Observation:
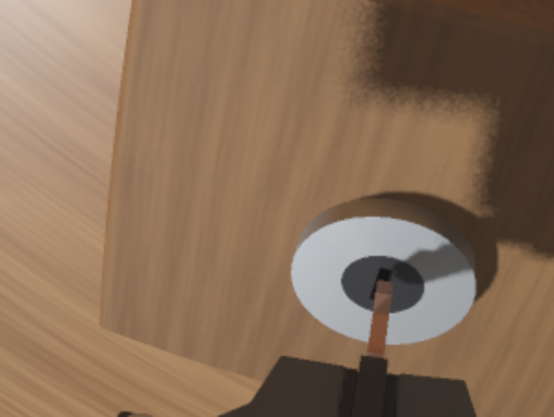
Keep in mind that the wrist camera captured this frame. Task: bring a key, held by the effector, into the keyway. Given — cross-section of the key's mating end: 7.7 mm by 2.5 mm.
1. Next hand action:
Roll the key 7° clockwise, as seen from its rear end. Move the key 2.6 mm away from the camera. Then guide it straight in.
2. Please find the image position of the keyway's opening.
(382, 285)
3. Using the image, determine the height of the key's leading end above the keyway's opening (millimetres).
3.0 mm
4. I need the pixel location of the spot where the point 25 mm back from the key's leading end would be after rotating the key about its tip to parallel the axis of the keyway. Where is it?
(369, 399)
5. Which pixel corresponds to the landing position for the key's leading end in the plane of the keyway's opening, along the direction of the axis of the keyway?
(386, 274)
